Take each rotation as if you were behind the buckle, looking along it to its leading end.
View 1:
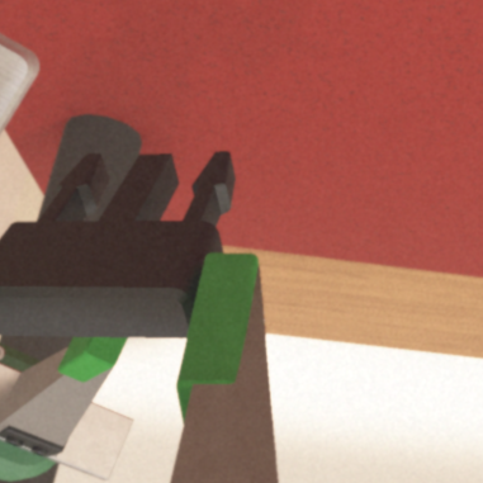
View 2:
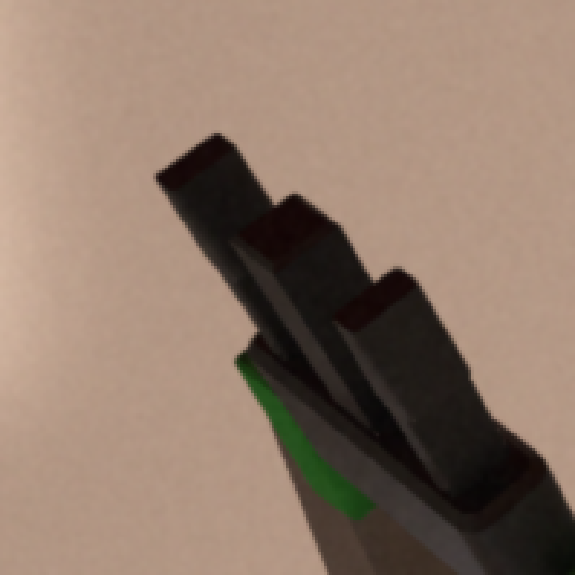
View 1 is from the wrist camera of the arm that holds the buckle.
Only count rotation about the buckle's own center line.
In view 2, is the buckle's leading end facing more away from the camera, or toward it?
toward
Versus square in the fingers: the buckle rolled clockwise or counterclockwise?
counterclockwise
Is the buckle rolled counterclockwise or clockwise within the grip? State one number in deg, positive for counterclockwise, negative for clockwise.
5
